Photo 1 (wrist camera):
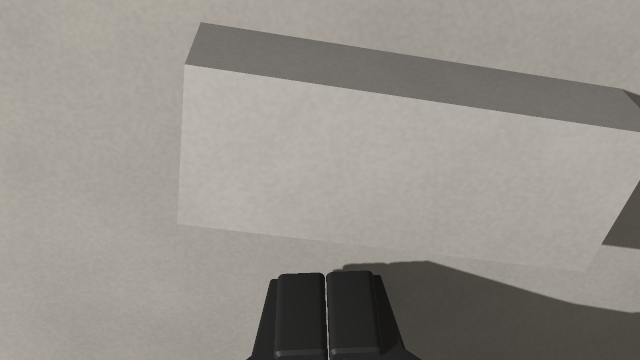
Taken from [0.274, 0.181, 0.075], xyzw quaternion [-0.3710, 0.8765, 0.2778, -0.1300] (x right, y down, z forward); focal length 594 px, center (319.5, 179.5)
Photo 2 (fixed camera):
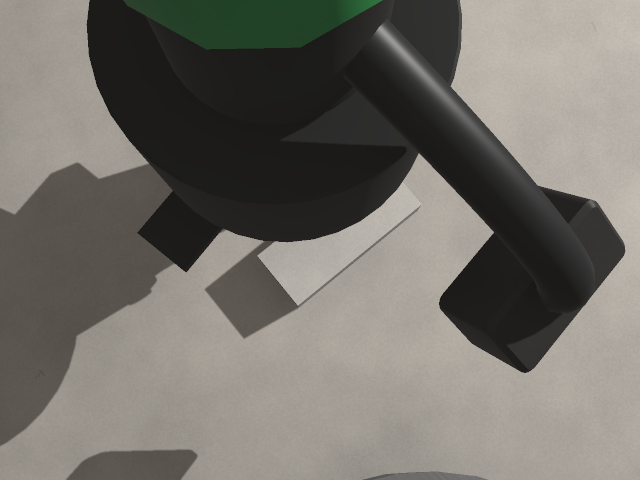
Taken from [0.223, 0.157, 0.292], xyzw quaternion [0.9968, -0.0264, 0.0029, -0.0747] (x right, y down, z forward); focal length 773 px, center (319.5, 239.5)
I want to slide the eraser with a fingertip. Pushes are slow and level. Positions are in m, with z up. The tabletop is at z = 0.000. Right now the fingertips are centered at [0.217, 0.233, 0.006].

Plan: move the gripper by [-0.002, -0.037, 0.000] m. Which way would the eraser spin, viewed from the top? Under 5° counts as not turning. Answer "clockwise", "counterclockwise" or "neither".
counterclockwise

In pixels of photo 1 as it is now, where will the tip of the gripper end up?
[521, 197]

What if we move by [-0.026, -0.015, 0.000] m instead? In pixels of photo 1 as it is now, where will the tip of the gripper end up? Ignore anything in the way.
[489, 342]

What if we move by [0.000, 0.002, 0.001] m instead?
[320, 325]
